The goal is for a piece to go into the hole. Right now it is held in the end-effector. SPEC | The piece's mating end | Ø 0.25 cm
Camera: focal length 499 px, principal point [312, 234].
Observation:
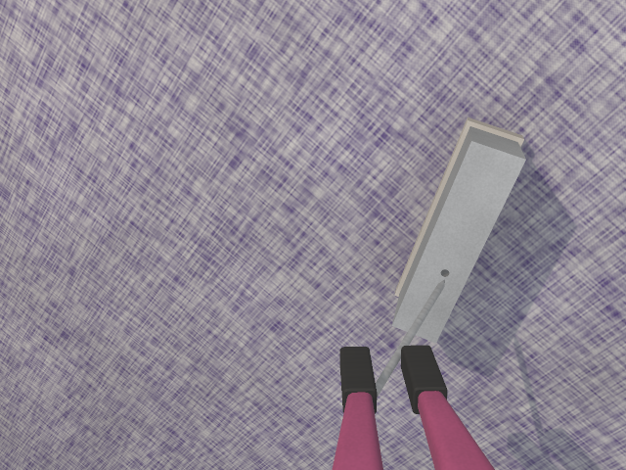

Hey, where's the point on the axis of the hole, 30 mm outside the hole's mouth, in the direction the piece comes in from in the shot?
[442, 314]
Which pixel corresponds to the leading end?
[444, 279]
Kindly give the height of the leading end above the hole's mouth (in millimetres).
8.2
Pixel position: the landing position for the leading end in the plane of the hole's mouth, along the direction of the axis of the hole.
[445, 269]
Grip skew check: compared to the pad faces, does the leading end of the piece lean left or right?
right
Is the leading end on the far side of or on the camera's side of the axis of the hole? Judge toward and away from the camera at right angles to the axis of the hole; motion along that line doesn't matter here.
camera's side
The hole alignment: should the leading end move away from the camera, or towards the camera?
away
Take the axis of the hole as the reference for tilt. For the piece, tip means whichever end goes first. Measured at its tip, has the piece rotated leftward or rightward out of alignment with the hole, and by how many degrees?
Rightward, 17.9°
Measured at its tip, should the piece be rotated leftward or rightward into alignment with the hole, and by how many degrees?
Leftward, 17.9°
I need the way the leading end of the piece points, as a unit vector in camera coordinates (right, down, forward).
[0.53, -0.52, 0.67]
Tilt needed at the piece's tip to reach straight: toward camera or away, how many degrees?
Away, 12.2°
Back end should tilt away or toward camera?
toward
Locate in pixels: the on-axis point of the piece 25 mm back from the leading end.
[417, 324]
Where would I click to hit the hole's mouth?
[445, 273]
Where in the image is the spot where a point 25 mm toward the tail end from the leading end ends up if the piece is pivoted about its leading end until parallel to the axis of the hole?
[442, 316]
